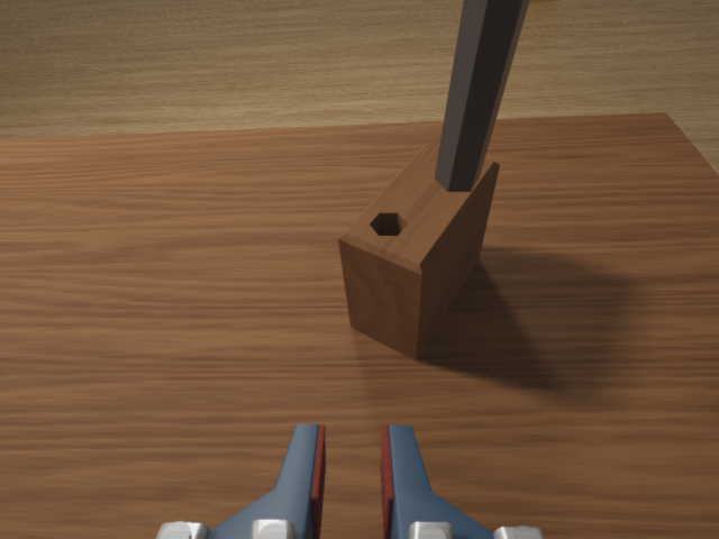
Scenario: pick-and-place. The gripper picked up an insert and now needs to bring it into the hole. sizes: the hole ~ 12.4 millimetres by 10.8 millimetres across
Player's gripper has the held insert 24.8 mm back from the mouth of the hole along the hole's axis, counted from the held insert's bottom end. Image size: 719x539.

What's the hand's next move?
Swing the insert's top 3 deg to the left and 6 deg away from the viewer, pivoting on its tip. Twist it 2 deg clockwise, as seen from its top. Move the insert 19.1 mm to the left and 7.4 mm away from the viewer. Then push it straight in.
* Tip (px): (456,177)
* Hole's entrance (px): (388,224)
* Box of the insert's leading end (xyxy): [435, 164, 478, 192]
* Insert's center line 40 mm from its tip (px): (492,20)
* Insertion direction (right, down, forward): [0.06, 0.65, 0.76]
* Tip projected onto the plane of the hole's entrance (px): (448,243)
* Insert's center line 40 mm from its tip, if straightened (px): (479,10)
